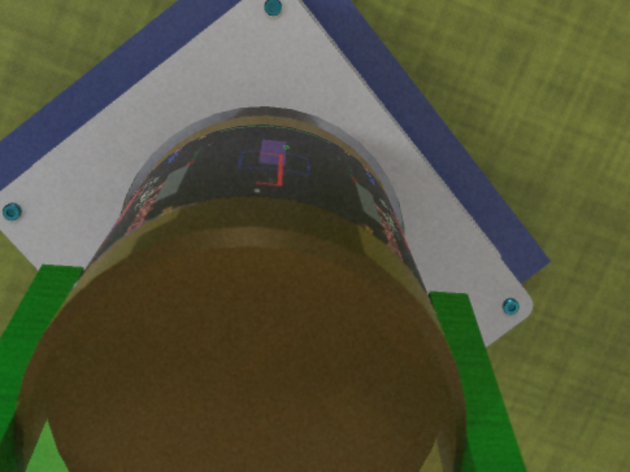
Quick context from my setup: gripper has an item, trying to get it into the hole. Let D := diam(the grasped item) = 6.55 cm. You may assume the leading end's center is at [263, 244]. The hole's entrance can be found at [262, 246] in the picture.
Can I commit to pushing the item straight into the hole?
Yes. It's lined up and straight, so guide it straight in.

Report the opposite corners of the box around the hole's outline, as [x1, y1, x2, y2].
[117, 106, 404, 378]

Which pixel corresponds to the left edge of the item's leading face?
[135, 235]

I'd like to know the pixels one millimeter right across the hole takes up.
4.0

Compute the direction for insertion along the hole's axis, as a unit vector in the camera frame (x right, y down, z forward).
[-0.07, -0.17, 0.98]

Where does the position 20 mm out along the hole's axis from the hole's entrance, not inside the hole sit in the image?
[259, 281]

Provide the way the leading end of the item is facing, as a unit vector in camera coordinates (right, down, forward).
[-0.07, -0.17, 0.98]

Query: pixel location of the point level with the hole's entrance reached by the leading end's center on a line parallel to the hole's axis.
[263, 239]

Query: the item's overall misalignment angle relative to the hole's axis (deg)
0°
